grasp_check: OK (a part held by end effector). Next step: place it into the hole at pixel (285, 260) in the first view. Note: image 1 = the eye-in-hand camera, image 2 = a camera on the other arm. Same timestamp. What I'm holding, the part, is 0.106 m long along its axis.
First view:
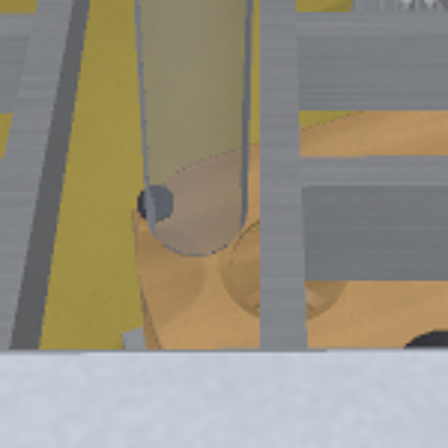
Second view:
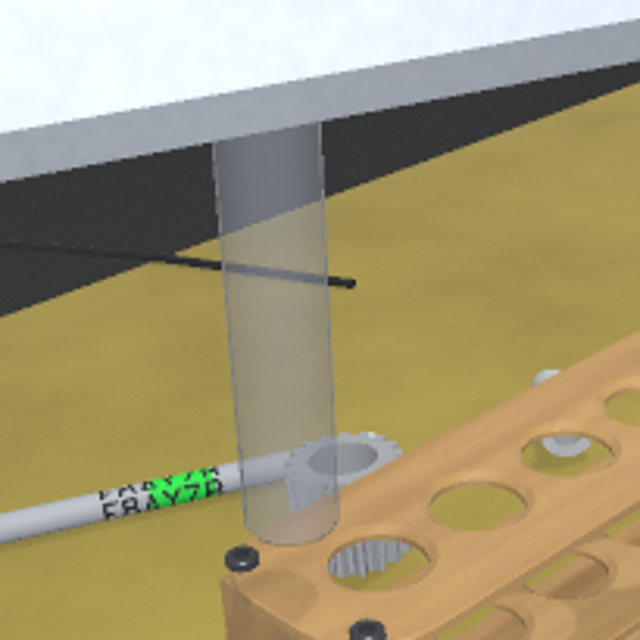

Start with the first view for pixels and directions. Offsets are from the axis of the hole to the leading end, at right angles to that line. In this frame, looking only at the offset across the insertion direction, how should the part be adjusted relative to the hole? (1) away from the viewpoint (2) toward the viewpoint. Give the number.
2

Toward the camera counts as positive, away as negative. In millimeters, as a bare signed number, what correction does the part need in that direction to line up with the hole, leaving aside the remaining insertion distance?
3.0

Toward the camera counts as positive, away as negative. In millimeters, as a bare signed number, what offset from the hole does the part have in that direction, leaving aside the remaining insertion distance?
-3.0

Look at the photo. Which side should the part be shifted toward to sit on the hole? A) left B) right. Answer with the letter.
B
